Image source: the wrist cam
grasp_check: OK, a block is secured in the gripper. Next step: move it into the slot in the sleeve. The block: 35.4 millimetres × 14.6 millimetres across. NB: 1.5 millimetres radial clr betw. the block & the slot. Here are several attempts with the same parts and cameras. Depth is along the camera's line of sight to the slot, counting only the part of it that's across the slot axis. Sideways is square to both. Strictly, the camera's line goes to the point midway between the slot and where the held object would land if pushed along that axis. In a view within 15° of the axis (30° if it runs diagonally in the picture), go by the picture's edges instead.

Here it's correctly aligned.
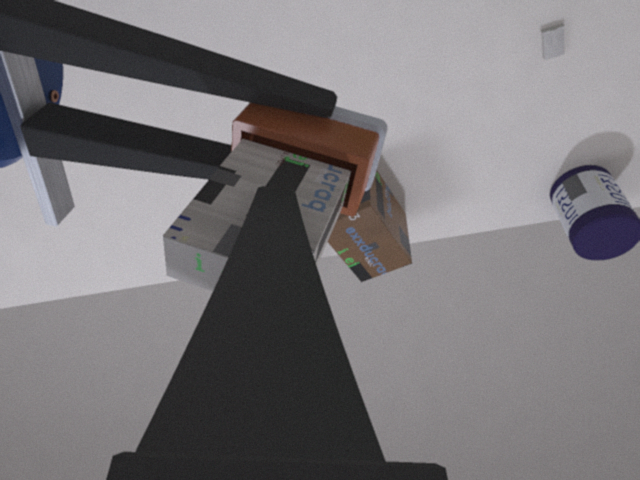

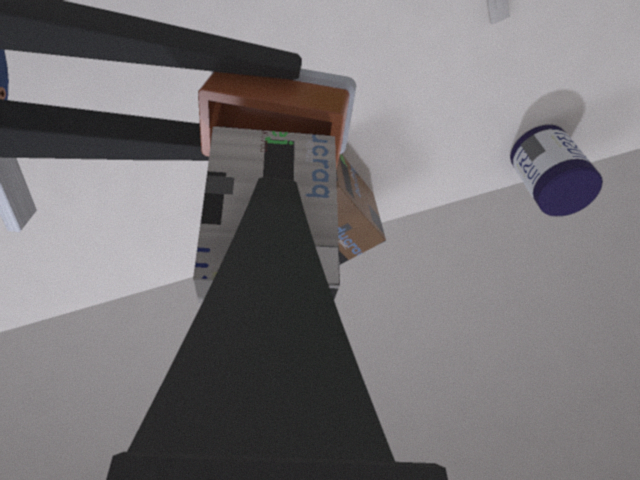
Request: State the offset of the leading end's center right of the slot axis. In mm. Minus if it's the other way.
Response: 2.8
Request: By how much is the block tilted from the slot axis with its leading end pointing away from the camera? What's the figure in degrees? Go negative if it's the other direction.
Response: -13
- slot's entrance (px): [268, 136]
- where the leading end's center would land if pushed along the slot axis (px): [277, 138]

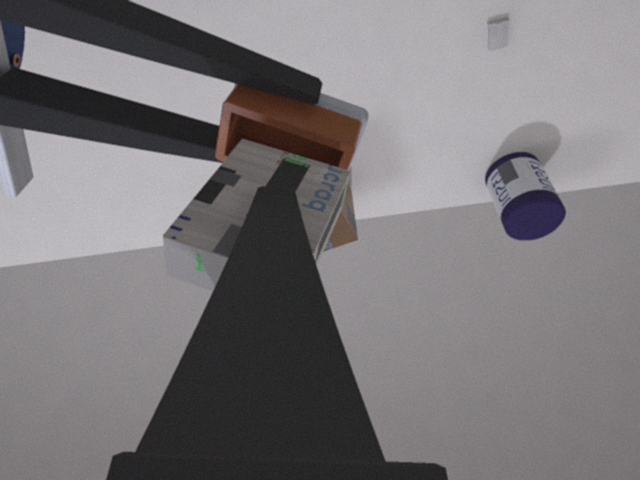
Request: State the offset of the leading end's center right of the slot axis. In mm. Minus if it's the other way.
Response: 5.9
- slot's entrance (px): [282, 153]
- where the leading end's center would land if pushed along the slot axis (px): [300, 157]

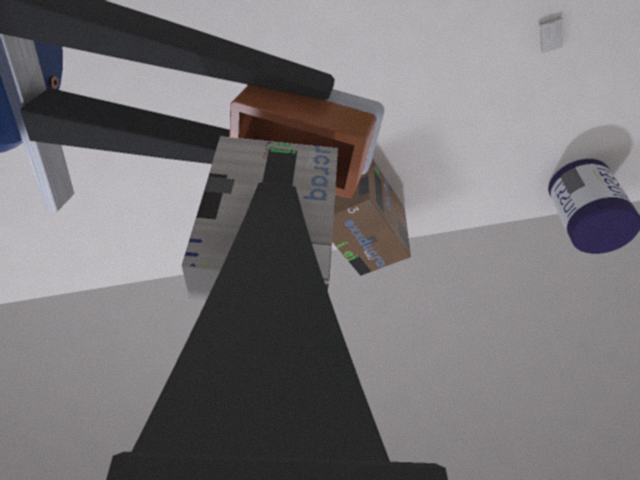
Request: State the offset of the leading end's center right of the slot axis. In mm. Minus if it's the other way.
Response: -2.3
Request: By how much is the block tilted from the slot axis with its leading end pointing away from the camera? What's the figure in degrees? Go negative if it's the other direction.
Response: -2
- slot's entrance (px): [293, 151]
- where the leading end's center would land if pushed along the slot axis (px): [287, 147]

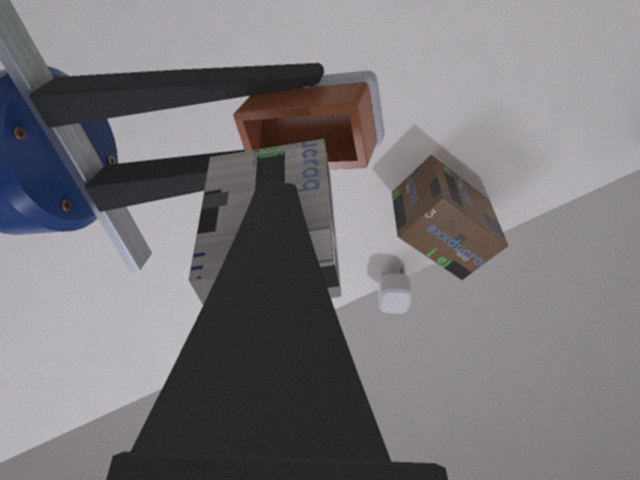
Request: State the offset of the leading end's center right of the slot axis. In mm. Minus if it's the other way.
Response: -2.9
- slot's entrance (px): [299, 140]
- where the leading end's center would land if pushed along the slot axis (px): [290, 139]

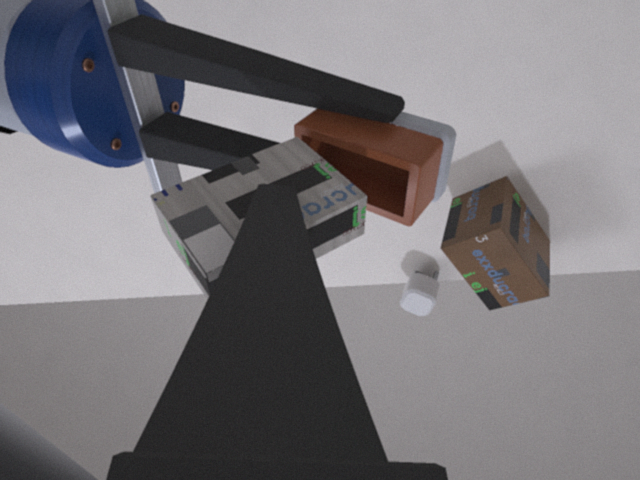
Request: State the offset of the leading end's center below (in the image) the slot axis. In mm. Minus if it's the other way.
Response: -2.8
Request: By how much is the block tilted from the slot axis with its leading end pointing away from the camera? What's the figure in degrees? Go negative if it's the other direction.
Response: -15
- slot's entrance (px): [351, 175]
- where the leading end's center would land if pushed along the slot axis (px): [345, 168]

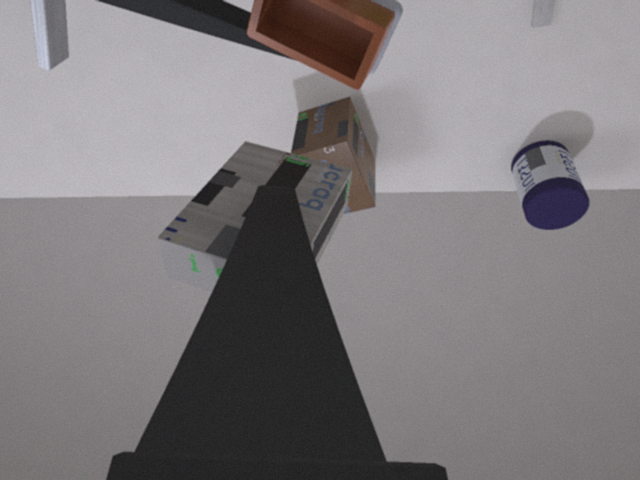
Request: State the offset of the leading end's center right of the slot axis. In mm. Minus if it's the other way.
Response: 7.3
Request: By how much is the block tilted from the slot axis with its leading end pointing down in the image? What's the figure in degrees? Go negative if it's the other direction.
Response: -1
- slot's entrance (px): [312, 32]
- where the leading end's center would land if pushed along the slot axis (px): [331, 118]

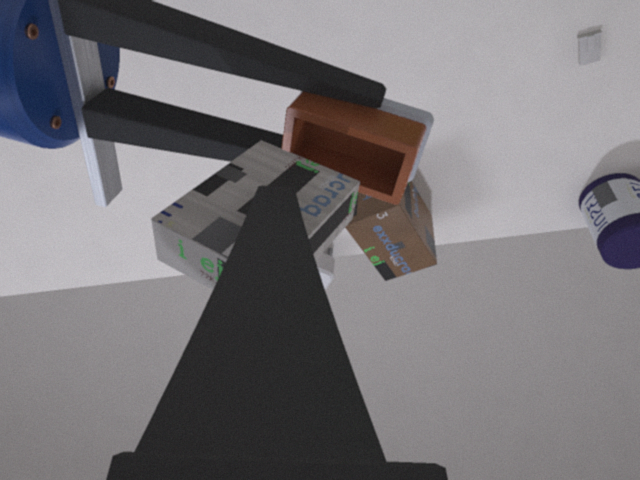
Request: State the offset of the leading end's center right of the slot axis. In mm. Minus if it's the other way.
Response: -6.3
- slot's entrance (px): [344, 157]
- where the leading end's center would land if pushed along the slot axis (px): [322, 156]
